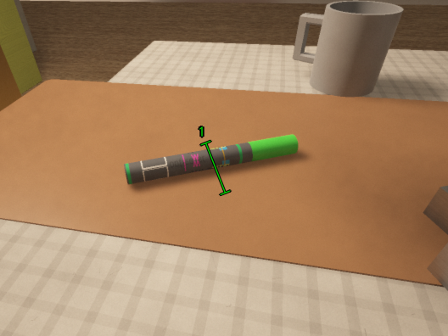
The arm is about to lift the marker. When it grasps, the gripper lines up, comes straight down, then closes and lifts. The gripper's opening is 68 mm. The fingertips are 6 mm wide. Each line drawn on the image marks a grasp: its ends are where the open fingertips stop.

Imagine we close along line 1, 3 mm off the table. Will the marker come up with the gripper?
Yes
